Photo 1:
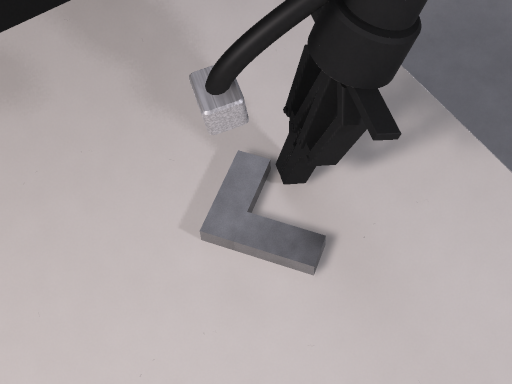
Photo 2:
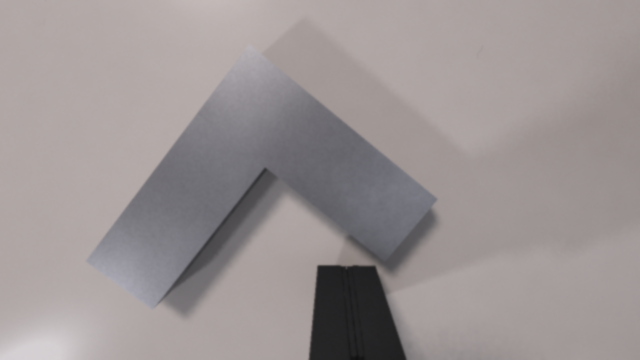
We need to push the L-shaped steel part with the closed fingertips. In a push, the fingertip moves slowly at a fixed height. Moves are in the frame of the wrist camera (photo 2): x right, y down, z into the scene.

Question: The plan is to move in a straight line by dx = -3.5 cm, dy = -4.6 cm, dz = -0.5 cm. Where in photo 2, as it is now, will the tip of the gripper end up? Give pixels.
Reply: (234, 146)

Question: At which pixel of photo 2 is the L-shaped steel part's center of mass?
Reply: (258, 180)

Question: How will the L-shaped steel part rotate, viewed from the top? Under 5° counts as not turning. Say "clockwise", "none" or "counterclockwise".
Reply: none
